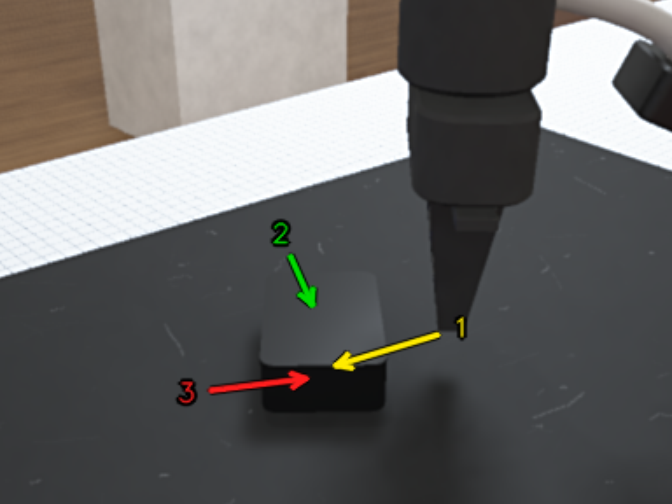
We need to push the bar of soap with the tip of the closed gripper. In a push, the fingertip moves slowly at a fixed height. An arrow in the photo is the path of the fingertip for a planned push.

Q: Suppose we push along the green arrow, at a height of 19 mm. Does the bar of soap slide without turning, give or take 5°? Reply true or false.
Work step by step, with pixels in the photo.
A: The push goes from (290, 256) to (312, 304).
In the photo, it goes mostly down.
The center of mass is at (322, 337). Projected to the push's height, it's at (322, 328).
The push's line passes through the center of mass.
Pushing down, through the center of mass, slides it with almost no turn.
Answer: true
